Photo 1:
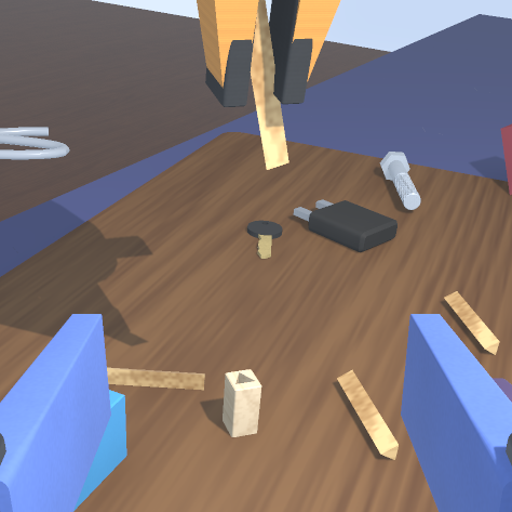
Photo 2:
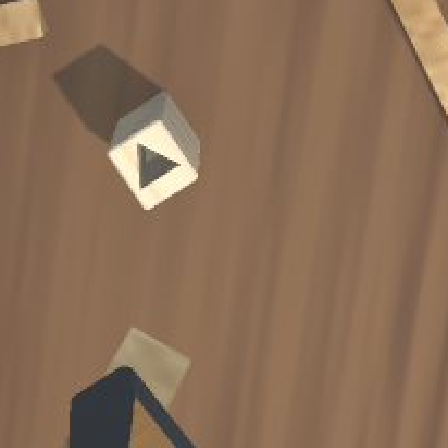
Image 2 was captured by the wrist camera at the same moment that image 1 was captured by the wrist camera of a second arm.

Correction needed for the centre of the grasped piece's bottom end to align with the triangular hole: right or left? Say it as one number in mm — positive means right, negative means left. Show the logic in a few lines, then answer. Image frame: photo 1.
Tip at (275, 164), triangular hole at (243, 379)
Gap along the axis ≈ 82.6 mm
Pushed straight in, it lands at (254, 381)
Its miss has a component of 11.6 px right
Scale that way ≈ 2.66 px/mm
Offset = 11.6 / 2.66 = 4.4 mm
=> -4.4
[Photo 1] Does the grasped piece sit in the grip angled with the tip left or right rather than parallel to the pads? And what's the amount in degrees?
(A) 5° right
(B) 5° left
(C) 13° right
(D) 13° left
C
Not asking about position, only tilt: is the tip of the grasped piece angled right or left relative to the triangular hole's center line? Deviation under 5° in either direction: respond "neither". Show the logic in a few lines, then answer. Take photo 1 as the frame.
Tip at (275, 164)
30 mm back along its center line: (259, 64)
If it were straight, that would be at (284, 61)
The difference has a component of 25.0 px left
At about 3.49 px/mm, that's 25.0 / 3.49 = 7.2 mm
Its back end leans asin(7.2 / 30) = 14° that way, so its tip points right
=> right
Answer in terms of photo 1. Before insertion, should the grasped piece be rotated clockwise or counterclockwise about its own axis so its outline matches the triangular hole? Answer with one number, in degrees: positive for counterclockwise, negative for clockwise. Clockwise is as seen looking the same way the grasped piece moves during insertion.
-1
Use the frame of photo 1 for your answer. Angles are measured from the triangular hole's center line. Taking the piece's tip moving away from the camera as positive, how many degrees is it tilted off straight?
6°
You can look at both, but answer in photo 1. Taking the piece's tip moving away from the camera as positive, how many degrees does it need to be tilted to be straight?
-6°
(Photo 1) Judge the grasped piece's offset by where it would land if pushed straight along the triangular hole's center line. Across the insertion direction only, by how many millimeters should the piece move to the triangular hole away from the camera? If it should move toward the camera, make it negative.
+1.1 mm
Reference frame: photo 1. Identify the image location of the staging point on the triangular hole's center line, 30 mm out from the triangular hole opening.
(249, 309)
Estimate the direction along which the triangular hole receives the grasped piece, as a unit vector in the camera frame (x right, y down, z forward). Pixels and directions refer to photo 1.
[-0.08, 0.82, 0.56]
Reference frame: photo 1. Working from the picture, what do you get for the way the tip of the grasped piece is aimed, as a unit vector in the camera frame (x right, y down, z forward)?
[0.17, 0.76, 0.63]
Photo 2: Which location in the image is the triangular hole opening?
(152, 165)
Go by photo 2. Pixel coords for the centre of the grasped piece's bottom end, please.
(154, 357)
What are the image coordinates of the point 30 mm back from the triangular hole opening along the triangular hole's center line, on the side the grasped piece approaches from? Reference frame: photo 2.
(141, 218)
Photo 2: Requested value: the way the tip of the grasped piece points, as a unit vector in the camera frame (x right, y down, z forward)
[0.29, -0.25, 0.92]
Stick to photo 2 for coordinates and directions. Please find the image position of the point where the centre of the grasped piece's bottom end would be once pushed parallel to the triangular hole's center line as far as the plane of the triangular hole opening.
(179, 167)
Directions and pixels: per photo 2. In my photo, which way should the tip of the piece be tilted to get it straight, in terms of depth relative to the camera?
Away from the camera
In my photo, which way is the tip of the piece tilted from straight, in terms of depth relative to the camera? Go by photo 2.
Toward the camera
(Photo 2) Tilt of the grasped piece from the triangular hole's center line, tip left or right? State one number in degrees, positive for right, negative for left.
+11
